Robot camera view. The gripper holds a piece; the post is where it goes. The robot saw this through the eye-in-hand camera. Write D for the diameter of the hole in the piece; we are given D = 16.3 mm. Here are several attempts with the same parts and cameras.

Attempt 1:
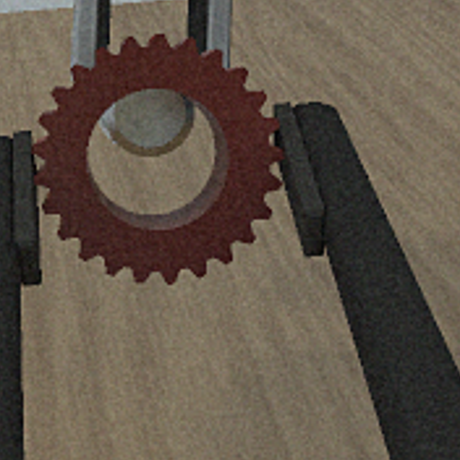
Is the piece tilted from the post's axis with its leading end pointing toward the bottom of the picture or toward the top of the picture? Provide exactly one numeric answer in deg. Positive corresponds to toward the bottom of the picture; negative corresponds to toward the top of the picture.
0.0

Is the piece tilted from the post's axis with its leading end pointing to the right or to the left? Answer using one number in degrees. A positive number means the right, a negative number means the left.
0.0

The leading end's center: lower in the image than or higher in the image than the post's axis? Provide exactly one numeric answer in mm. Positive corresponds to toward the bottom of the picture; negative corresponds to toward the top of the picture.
+4.6

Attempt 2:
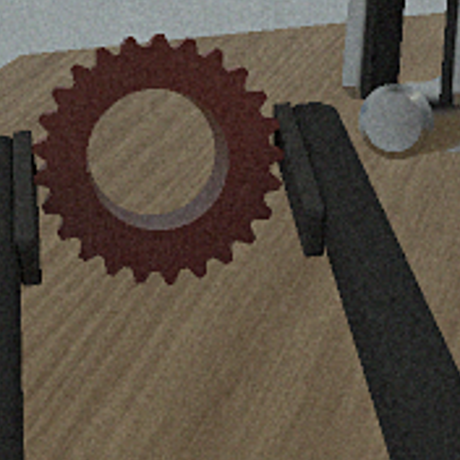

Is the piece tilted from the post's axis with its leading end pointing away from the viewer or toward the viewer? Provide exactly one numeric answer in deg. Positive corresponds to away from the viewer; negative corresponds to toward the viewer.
+31.3

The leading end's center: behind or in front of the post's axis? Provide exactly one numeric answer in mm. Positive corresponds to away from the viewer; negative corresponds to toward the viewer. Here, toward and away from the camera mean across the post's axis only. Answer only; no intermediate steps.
+8.1

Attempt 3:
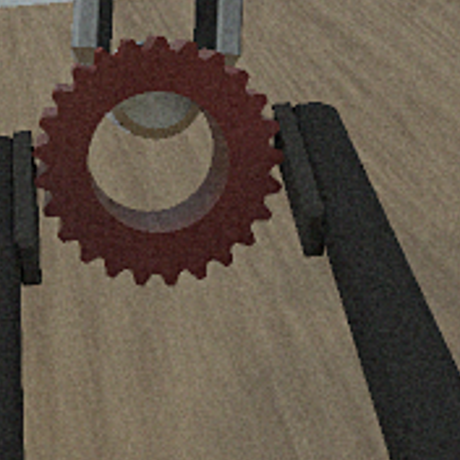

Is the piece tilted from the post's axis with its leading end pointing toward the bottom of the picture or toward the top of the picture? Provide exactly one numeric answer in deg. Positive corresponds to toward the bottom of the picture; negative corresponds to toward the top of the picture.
-2.6

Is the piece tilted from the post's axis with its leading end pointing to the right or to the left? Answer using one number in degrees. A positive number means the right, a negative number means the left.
-1.1

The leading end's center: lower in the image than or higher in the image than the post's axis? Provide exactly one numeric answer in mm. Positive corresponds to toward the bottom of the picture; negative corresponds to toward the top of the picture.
+7.3
